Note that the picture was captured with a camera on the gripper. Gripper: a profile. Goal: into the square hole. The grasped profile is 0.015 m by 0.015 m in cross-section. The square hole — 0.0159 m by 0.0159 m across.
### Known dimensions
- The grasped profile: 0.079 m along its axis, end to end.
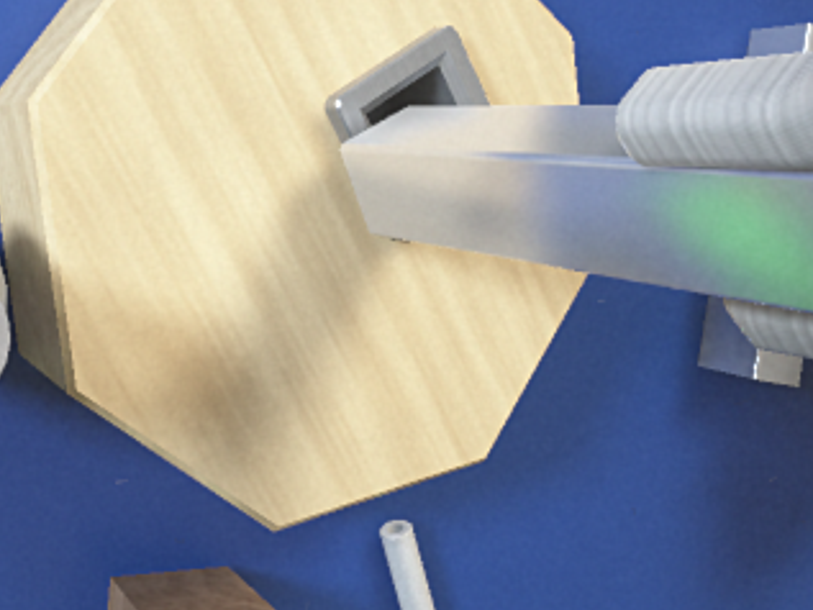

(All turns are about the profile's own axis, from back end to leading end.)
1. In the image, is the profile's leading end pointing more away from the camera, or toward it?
Away

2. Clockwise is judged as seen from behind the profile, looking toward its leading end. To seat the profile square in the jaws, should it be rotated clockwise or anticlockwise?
Anticlockwise
